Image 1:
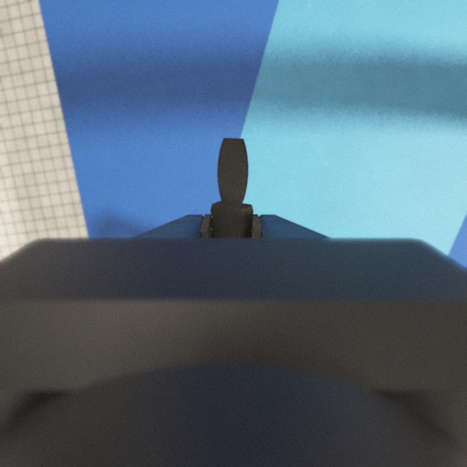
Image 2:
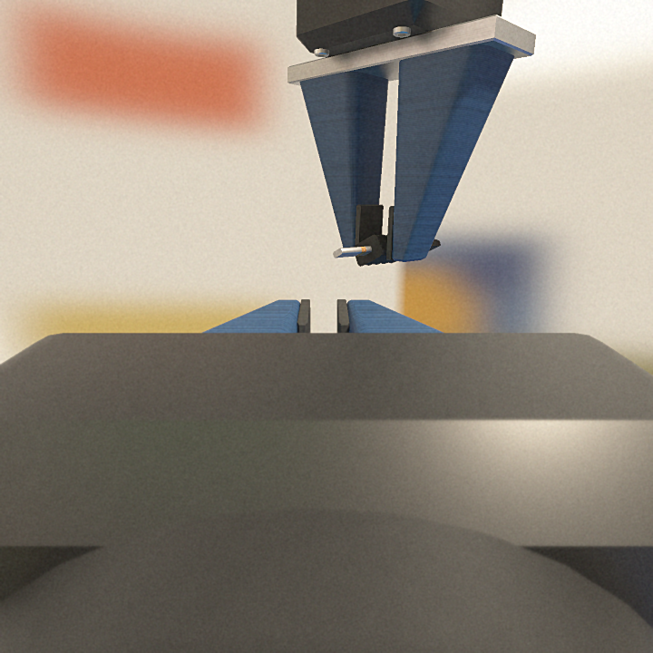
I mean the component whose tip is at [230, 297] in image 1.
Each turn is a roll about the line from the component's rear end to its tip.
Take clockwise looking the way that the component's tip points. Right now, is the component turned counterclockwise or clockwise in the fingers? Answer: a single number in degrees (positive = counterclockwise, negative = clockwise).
-27

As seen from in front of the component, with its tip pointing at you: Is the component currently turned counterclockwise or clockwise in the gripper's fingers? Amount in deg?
27° counterclockwise
